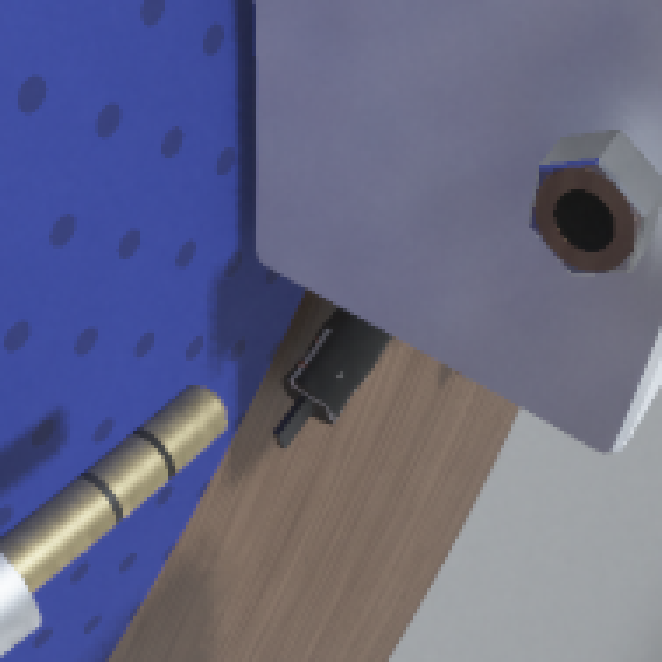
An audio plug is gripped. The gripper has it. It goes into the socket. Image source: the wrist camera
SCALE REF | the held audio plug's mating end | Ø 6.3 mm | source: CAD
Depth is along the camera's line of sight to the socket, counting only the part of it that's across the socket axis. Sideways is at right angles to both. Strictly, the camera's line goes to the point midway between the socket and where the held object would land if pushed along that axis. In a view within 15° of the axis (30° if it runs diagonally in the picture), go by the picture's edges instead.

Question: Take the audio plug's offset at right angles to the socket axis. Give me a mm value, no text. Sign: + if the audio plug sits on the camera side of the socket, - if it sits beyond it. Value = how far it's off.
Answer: -29
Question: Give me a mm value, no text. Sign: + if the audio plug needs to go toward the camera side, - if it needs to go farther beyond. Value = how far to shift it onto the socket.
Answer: 29
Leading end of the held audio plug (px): (210, 404)
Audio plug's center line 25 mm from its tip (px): (37, 548)
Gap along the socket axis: 29 mm
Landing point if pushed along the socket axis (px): (363, 262)
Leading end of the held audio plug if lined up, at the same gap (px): (445, 400)
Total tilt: 0°
